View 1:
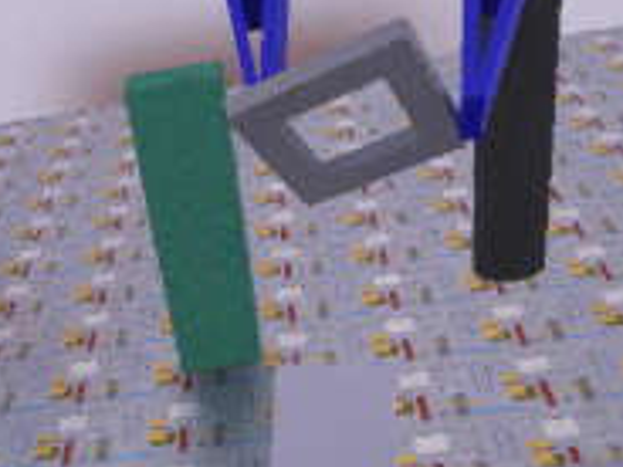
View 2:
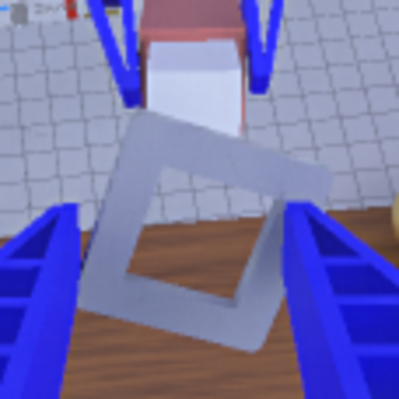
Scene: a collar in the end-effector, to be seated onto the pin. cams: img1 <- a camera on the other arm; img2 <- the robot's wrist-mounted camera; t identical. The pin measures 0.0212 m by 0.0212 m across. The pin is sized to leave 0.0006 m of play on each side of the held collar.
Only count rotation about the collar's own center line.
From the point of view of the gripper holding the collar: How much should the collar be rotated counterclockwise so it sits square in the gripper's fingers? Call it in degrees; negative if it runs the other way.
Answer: 20
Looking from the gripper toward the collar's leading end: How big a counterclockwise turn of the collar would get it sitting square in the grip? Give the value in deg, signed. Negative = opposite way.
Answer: 20
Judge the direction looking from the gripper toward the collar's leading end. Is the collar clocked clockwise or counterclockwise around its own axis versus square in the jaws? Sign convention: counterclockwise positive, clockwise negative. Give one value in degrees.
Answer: -20
